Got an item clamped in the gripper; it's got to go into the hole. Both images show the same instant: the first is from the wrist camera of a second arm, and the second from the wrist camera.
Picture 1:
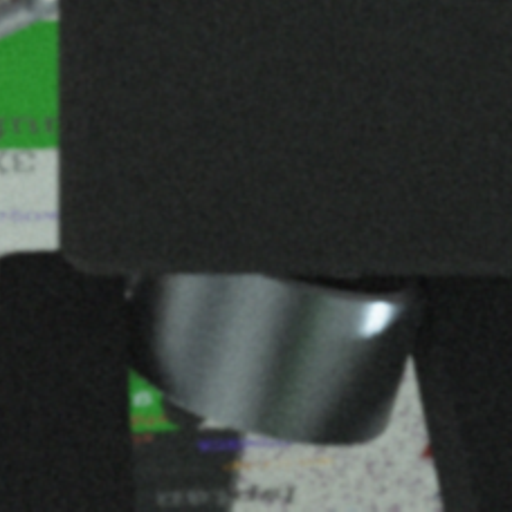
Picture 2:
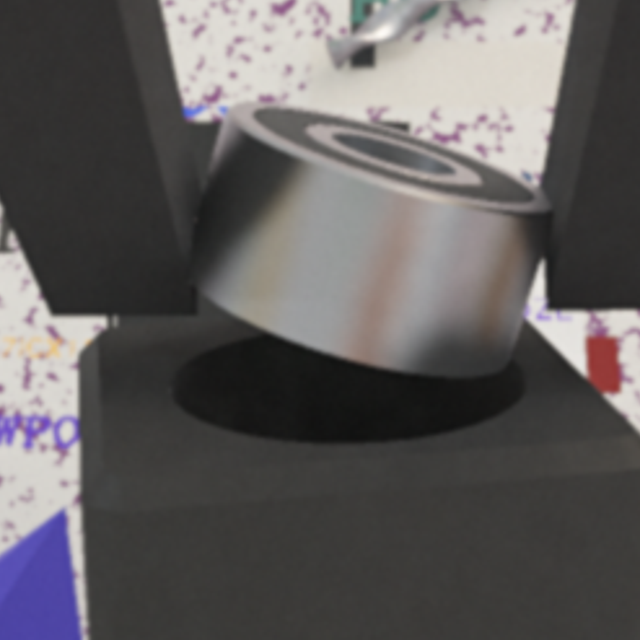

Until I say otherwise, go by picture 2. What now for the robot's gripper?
Tilt the item's back end 17 deg left, pivoting on its leading end. Shift the item 5 mm toward the camera. Then push it straight in.
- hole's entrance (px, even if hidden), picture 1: (301, 217)
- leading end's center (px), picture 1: (292, 244)
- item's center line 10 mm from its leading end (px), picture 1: (260, 350)
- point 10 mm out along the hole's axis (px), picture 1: (301, 331)
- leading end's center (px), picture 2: (347, 307)
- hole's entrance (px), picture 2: (348, 378)
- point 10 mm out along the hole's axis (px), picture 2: (346, 247)
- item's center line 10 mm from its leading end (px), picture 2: (384, 184)
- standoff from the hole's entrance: 4 mm
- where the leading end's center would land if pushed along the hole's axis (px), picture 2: (348, 356)
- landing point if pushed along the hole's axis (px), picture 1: (292, 201)
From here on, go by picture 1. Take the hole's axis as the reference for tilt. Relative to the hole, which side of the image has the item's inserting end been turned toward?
Right
